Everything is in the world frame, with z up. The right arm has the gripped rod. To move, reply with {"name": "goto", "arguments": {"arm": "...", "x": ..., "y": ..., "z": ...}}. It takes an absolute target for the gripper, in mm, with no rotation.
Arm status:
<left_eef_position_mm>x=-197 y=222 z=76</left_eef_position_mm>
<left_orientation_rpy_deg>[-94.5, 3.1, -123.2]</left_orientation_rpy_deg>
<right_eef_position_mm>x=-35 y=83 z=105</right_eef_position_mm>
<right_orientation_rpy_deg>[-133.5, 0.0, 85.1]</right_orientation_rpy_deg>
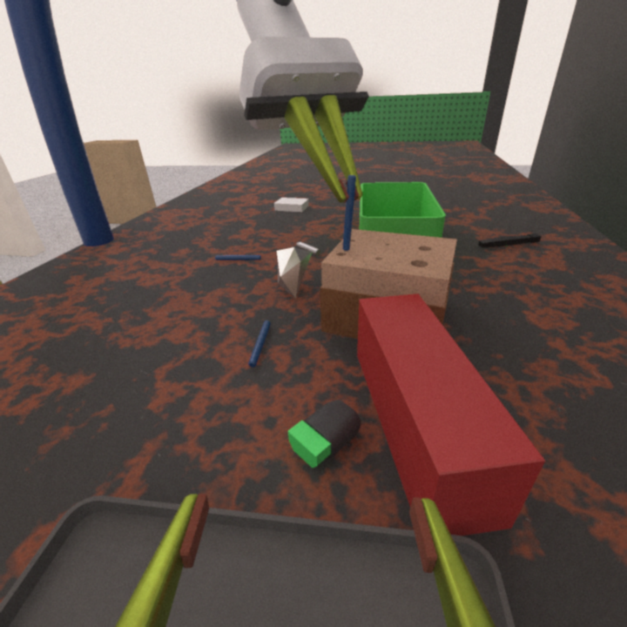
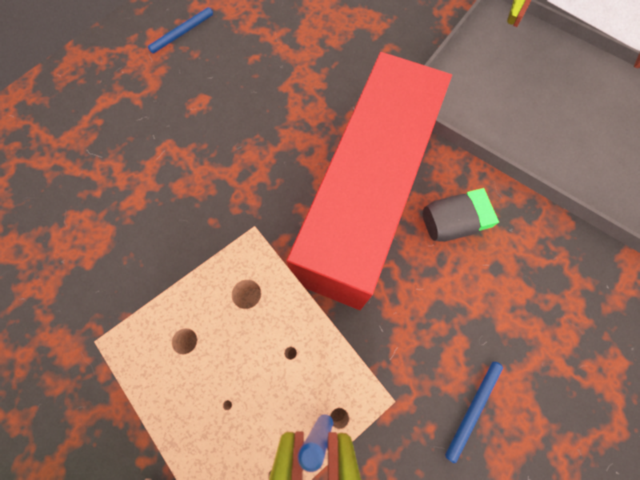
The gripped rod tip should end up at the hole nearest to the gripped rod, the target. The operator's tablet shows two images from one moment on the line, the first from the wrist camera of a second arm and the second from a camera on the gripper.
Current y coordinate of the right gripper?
83
